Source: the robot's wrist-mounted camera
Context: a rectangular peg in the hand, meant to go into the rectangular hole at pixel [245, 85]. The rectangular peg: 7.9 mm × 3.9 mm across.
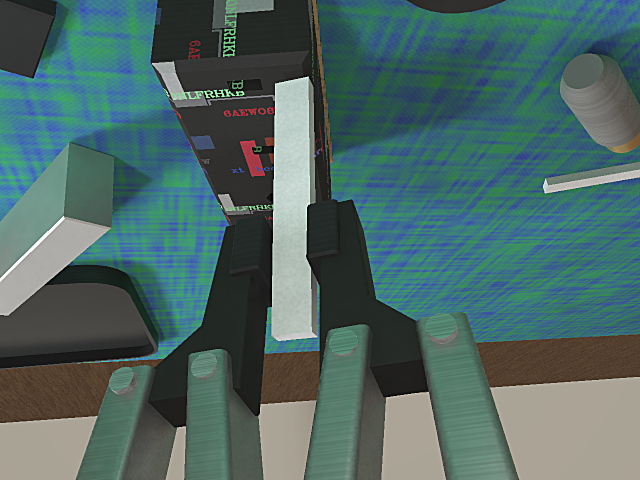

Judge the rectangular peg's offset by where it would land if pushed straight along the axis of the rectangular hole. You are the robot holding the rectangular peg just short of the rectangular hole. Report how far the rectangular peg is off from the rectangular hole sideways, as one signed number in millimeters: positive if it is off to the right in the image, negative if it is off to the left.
+11.6 mm
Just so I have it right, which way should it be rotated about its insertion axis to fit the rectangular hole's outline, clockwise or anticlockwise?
Clockwise
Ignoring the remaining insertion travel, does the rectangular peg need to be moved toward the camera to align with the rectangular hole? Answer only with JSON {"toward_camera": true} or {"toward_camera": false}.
{"toward_camera": false}
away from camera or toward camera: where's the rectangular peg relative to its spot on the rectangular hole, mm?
toward camera, 8.2 mm
